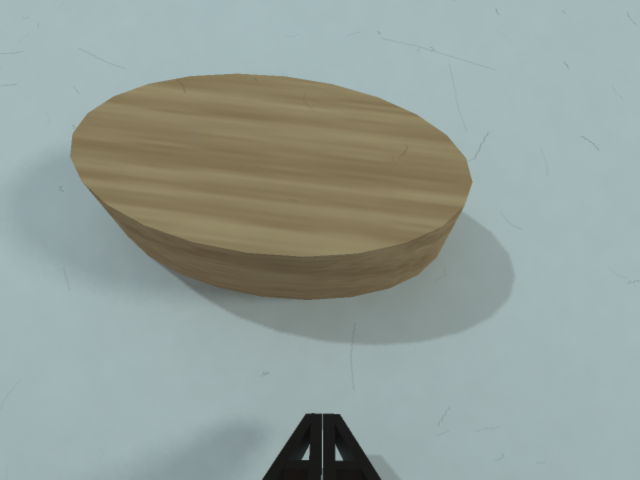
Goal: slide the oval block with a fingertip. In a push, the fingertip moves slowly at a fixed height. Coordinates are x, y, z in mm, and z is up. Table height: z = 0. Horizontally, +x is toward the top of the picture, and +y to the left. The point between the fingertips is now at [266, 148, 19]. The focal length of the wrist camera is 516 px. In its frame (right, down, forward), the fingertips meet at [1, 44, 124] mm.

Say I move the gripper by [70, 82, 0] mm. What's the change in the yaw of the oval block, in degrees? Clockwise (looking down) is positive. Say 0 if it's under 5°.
0

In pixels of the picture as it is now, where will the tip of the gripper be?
[43, 173]

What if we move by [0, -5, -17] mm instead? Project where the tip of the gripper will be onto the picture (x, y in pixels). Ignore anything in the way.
[340, 427]

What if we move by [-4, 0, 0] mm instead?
[321, 440]

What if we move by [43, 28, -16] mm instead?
[230, 277]

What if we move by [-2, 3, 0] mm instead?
[309, 432]

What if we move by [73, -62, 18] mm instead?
[557, 124]

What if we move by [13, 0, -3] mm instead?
[322, 370]
